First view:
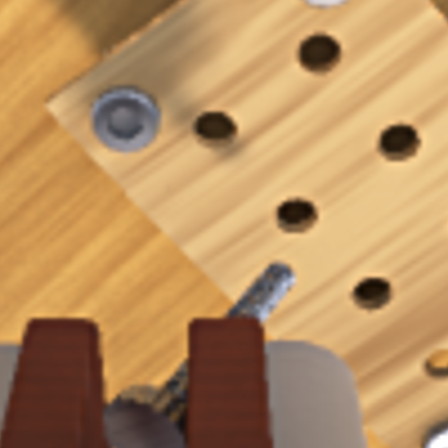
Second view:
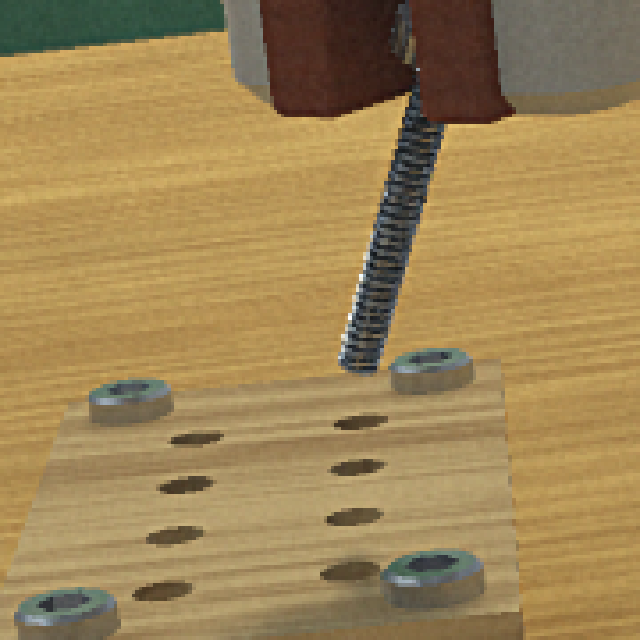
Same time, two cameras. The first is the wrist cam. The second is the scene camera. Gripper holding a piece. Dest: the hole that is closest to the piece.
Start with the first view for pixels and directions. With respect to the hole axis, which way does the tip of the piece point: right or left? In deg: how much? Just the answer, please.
26 deg right

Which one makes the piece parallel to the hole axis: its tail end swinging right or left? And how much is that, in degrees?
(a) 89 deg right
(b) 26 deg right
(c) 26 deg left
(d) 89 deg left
b

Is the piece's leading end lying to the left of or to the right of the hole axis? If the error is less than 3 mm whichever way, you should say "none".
none

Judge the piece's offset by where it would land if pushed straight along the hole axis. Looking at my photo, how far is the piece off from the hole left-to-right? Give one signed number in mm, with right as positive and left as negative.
-2.0 mm
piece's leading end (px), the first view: (281, 274)
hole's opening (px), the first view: (296, 216)
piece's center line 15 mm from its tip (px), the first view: (208, 360)
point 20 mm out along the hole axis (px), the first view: (311, 326)
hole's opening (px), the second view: (354, 517)
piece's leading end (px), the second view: (357, 366)
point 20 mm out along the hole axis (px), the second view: (317, 236)
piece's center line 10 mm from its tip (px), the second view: (392, 240)
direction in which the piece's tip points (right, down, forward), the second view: [-0.30, 0.78, 0.55]
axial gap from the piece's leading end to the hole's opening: 11.0 mm
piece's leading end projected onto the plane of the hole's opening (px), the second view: (377, 520)
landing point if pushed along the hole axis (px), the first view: (275, 216)
